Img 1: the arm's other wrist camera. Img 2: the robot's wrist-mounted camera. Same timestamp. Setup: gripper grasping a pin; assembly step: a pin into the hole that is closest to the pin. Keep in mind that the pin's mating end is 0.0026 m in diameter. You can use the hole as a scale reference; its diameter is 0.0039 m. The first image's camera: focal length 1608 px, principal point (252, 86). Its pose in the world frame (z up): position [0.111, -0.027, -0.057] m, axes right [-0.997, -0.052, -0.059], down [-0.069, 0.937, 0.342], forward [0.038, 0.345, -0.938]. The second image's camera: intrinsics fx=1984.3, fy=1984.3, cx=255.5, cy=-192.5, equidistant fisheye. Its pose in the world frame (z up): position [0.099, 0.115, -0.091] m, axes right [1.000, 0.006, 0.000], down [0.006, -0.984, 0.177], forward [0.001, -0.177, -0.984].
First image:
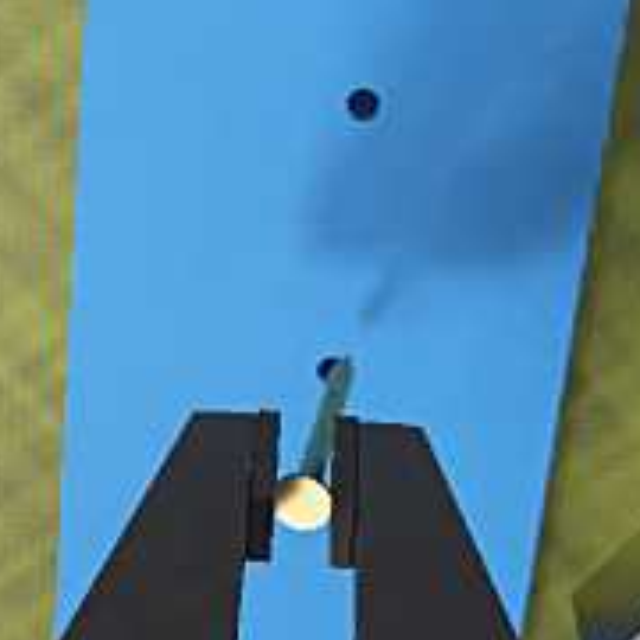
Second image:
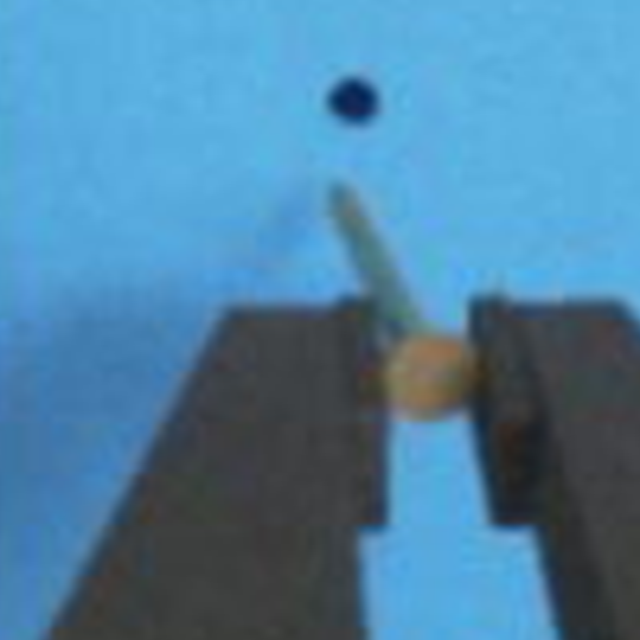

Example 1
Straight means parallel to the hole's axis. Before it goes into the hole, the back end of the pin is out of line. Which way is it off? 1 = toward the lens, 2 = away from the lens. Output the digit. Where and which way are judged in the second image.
2
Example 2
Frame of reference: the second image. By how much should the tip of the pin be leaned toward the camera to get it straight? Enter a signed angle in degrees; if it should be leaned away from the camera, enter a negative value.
-2°
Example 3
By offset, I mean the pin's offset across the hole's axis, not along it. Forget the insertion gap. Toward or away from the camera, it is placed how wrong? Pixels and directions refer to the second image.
Too far away from the camera
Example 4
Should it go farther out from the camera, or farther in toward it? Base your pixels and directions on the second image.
Farther in toward the camera, 4 mm.
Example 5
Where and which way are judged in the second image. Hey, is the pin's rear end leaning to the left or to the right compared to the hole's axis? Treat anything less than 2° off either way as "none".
right
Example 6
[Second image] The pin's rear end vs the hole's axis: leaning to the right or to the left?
right
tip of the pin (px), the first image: (348, 355)
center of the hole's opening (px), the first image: (333, 371)
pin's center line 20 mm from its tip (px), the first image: (319, 447)
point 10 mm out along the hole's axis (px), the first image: (332, 416)
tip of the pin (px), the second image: (333, 181)
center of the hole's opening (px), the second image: (353, 103)
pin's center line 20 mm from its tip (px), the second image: (394, 302)
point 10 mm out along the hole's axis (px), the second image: (360, 152)
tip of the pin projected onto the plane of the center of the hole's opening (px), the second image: (331, 162)
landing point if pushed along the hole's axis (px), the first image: (348, 339)
